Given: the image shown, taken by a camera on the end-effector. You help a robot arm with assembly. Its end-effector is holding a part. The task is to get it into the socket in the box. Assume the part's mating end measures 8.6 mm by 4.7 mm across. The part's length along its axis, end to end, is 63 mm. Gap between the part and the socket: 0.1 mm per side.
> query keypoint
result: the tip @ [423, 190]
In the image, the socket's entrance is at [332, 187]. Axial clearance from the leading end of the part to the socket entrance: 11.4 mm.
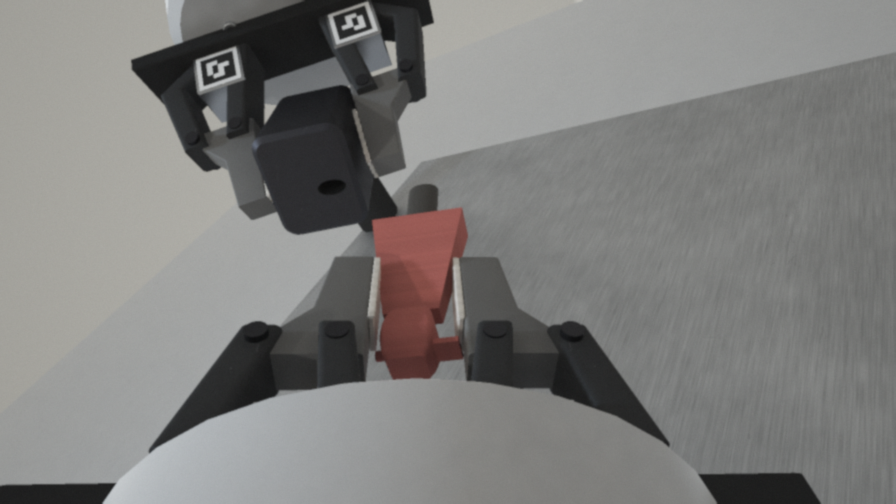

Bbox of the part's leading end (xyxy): [409, 183, 437, 197]
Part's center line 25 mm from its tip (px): [419, 246]
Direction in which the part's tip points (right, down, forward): [0.02, -0.65, 0.76]
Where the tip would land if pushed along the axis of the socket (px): [423, 173]
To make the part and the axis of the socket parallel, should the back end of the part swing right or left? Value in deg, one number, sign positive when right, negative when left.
2
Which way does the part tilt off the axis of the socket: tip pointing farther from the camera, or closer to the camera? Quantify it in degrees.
8° closer
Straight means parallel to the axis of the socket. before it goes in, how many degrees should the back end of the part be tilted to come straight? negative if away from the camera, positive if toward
+8°
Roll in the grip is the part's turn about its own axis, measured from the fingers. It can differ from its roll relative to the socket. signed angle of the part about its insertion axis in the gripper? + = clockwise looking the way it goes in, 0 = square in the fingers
-13°
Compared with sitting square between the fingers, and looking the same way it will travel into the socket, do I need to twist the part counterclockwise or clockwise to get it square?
clockwise
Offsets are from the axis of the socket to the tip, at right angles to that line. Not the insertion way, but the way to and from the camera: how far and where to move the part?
9.4 mm farther from the camera
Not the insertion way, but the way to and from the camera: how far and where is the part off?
9.4 mm too close to the camera
